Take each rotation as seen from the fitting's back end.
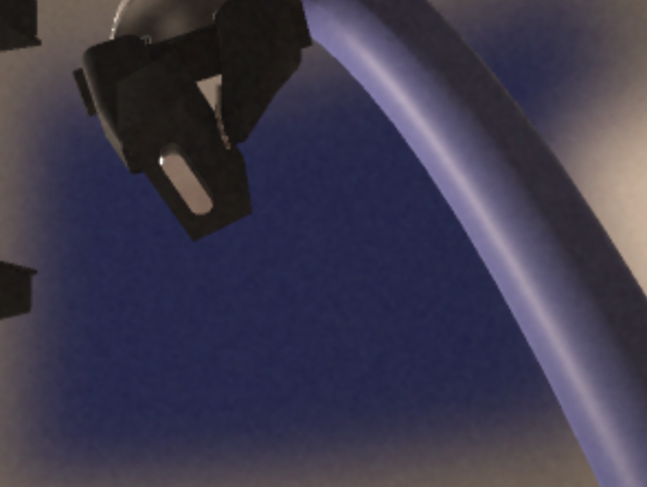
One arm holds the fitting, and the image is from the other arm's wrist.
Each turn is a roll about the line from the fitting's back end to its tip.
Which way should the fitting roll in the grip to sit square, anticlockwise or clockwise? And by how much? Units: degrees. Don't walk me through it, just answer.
anticlockwise, 12°
